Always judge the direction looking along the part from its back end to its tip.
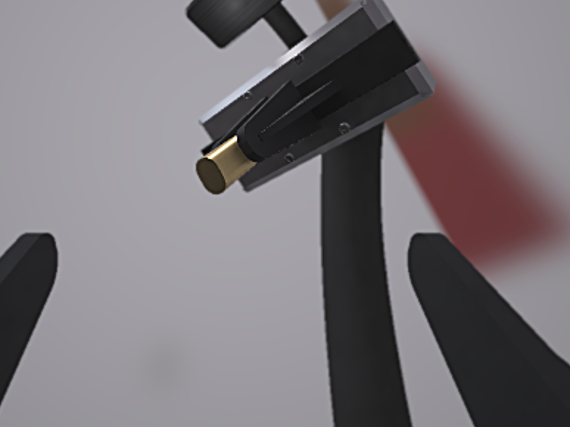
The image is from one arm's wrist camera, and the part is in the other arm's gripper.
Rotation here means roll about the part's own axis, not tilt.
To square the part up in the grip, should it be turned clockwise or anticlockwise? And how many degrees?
Clockwise, 7.0°
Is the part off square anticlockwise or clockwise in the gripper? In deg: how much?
Anticlockwise, 7.0°
